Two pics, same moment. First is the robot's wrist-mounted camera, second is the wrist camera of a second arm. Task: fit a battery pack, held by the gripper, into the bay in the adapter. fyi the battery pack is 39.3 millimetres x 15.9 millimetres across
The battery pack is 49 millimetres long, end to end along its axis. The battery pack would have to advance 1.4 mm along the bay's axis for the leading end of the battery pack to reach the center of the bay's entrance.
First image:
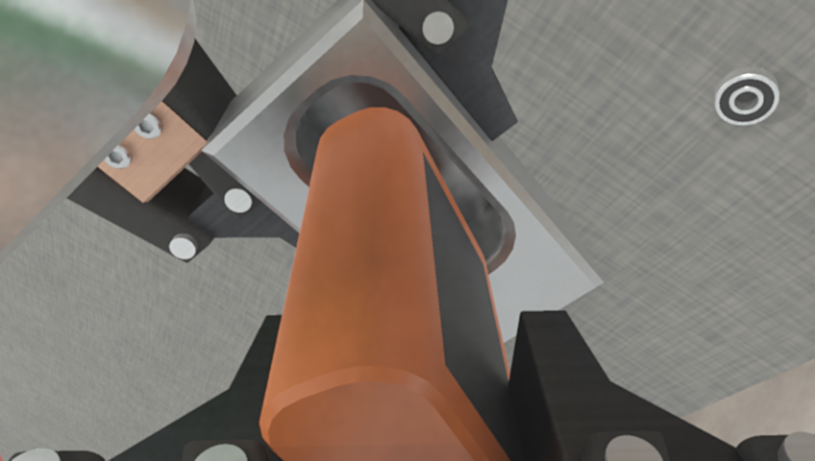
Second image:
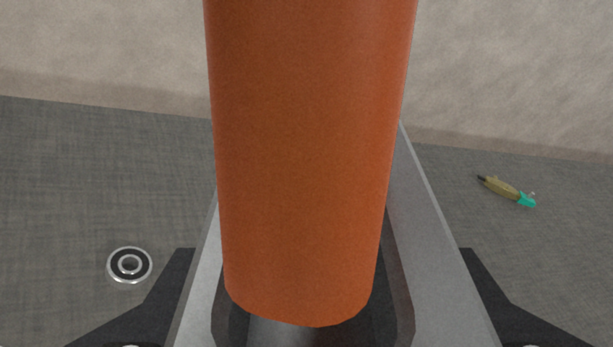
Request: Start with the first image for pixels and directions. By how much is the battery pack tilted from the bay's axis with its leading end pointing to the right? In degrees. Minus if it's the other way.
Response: 1

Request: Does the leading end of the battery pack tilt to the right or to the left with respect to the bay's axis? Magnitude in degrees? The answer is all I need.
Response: right, 1°

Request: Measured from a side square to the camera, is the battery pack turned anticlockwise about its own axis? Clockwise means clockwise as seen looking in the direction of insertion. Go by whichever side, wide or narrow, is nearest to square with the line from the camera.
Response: yes

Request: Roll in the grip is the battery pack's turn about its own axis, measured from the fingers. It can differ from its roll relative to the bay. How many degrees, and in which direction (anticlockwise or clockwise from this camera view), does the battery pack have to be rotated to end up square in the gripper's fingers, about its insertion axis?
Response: 26°, clockwise

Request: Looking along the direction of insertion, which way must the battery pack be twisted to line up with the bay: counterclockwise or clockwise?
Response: counterclockwise

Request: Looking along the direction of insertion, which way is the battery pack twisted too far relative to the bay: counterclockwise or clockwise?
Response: clockwise

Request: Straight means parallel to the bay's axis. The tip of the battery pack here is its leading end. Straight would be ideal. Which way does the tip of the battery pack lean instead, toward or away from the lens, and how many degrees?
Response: Toward the lens, 2°

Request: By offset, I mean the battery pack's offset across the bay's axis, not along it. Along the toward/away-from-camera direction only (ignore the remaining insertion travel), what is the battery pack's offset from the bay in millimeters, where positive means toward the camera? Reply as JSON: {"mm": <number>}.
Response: {"mm": -2.4}
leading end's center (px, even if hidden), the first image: (407, 213)
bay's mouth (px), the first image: (407, 196)
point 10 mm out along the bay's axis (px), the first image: (410, 230)
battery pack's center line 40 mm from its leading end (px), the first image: (418, 422)
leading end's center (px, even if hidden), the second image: (322, 212)
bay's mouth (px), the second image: (311, 229)
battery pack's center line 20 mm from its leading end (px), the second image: (333, 64)
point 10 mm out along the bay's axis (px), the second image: (312, 163)
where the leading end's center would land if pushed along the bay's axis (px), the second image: (322, 220)
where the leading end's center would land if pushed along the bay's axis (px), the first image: (407, 208)

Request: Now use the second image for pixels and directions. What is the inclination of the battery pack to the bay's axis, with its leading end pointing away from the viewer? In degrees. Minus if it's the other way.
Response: -1
